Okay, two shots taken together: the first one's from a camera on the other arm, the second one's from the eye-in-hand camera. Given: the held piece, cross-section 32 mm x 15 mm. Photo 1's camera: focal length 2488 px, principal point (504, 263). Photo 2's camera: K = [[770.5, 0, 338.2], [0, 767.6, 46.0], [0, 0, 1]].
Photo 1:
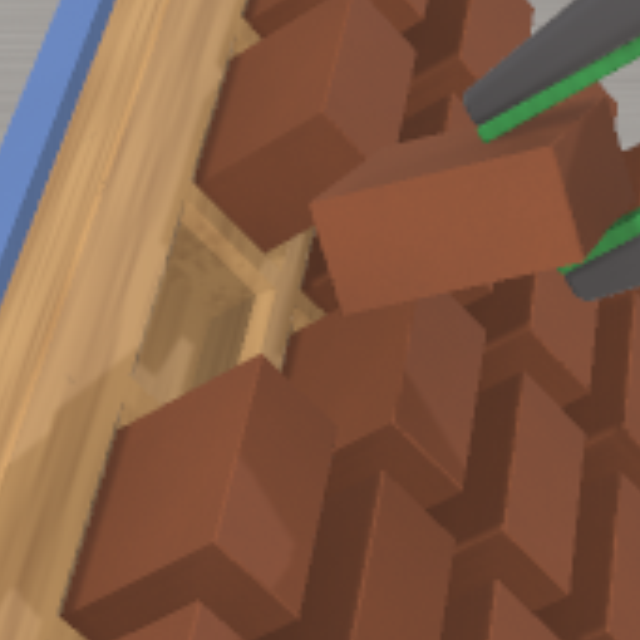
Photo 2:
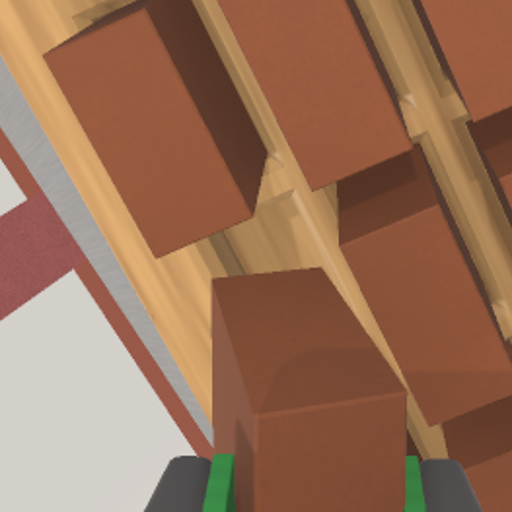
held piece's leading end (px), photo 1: (362, 228)
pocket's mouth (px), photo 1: (207, 329)
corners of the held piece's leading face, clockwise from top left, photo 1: (306, 203), (381, 147), (412, 250), (341, 315)
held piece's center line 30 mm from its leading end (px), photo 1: (575, 178)
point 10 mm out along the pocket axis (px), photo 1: (262, 299)
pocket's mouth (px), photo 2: (288, 300)
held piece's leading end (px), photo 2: (267, 384)
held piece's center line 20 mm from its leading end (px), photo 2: (301, 476)
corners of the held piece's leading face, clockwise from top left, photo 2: (210, 277), (320, 266), (319, 483), (213, 503)
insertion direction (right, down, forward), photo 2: [-0.01, -0.22, 0.98]
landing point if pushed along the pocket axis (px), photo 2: (279, 282)
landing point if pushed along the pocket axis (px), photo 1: (212, 311)
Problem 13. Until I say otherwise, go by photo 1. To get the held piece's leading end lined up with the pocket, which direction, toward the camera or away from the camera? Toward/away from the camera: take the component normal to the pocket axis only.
toward
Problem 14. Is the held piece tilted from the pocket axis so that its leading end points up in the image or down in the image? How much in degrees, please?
up, 14.8 degrees
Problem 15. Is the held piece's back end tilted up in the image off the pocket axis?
no
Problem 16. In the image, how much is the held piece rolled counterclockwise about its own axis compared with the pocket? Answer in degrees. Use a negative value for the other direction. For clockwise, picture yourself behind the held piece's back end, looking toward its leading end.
-25.7
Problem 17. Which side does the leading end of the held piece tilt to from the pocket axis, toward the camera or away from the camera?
toward
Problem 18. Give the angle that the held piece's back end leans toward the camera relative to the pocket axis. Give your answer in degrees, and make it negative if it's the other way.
-7.8
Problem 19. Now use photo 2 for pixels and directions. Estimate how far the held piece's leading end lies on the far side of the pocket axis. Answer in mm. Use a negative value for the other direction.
-3.2
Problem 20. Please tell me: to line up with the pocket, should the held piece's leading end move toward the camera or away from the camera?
away
